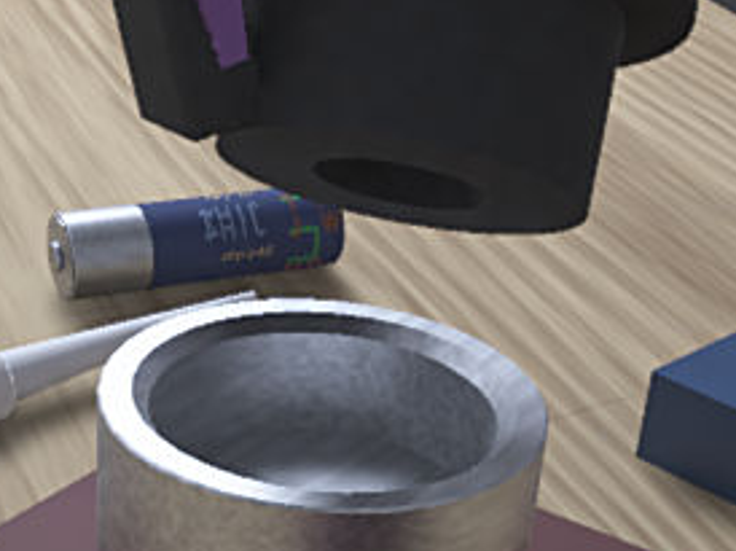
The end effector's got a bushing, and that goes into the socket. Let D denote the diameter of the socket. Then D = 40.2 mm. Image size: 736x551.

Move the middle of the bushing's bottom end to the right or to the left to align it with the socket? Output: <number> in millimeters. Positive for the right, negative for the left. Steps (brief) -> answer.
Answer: Lower end at (400, 185), socket at (324, 393)
Gap along the axis ≈ 25.6 mm
Pushed straight in, it lands at (379, 401)
Its miss has a component of 55.0 px to the right
Scale that way ≈ 8.79 px/mm
Offset = 55.0 / 8.79 = 6.3 mm
Answer: -6.3
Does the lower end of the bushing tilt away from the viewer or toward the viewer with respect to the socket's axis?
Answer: Toward
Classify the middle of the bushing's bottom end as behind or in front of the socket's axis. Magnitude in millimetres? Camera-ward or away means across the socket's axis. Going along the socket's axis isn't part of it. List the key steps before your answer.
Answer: Lower end at (400, 185), socket at (324, 393)
Gap along the axis ≈ 25.6 mm
Pushed straight in, it lands at (379, 401)
Its miss has a component of 2.8 px toward the viewer
Scale that way ≈ 4.05 px/mm
Offset = 2.8 / 4.05 = 0.7 mm
Answer: In front, 0.7 mm
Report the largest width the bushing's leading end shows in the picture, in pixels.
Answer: 379 px
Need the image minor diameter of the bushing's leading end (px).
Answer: 84 px
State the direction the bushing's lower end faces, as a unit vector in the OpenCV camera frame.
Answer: [-0.19, 0.98, 0.03]
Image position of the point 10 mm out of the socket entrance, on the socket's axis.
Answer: (331, 312)
